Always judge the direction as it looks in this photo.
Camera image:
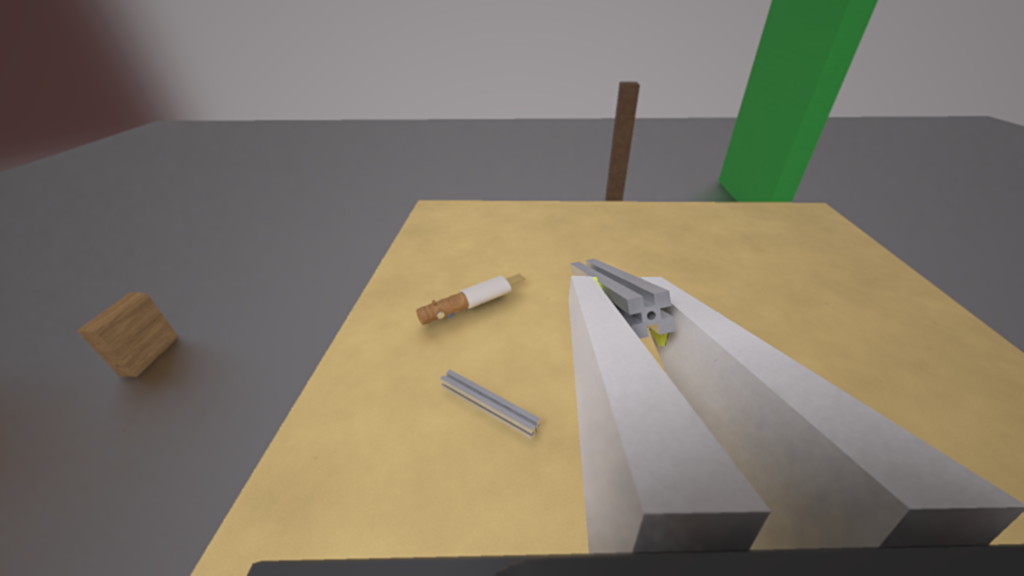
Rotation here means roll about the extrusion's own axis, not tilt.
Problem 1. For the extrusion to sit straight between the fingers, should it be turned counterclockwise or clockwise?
Clockwise
